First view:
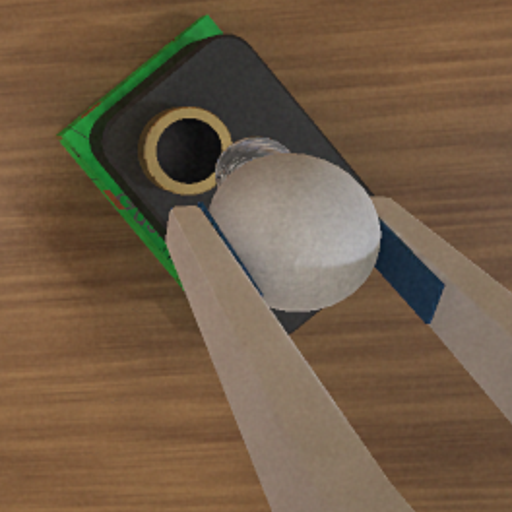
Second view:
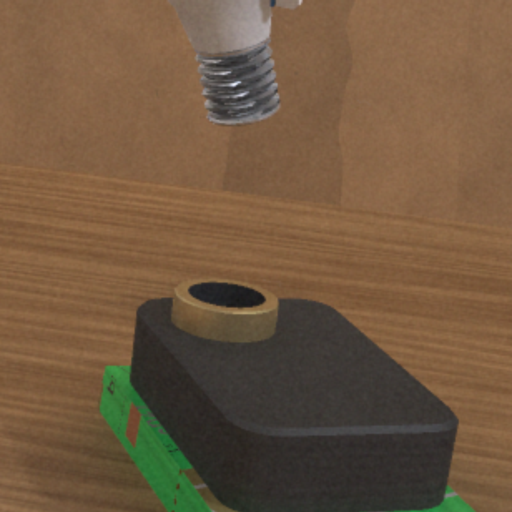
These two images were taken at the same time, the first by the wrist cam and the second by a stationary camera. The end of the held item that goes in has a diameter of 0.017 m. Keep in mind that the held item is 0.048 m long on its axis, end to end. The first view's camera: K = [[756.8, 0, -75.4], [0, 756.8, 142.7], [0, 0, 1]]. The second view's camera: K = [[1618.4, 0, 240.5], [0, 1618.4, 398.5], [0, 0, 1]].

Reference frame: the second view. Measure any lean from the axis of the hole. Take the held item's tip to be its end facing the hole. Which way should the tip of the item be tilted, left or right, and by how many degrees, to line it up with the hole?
Left, 16 degrees
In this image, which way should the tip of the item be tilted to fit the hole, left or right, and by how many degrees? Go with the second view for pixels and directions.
Left, 16 degrees
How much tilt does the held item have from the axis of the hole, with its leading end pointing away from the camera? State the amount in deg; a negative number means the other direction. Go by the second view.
+9
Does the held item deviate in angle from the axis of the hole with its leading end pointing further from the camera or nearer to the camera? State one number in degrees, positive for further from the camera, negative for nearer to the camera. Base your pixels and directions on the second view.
+9
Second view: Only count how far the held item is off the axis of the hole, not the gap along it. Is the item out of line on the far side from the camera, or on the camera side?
On the camera side, 2.7 mm.
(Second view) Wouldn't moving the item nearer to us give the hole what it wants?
No
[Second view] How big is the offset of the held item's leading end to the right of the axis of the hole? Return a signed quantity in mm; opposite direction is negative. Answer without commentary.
-1.3
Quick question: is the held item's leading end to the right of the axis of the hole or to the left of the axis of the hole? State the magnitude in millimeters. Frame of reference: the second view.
Left, 1.3 mm
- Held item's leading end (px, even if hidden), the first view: (254, 172)
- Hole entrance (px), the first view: (189, 151)
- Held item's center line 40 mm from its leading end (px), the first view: (296, 242)
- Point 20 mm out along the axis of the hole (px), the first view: (216, 154)
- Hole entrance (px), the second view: (226, 294)
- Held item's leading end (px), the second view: (244, 113)
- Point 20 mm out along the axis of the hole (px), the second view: (237, 211)
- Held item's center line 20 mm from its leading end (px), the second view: (228, 25)
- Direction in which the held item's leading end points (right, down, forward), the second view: [0.17, 0.85, 0.50]
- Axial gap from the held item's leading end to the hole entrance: 43.1 mm
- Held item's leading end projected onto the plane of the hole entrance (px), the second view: (220, 297)
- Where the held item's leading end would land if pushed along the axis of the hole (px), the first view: (187, 161)
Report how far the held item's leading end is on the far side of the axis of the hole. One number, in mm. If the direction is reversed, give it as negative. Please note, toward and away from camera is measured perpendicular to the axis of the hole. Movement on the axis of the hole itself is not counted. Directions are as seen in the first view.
0.0
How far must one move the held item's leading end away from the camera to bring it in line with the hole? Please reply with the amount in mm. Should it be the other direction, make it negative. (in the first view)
0.0
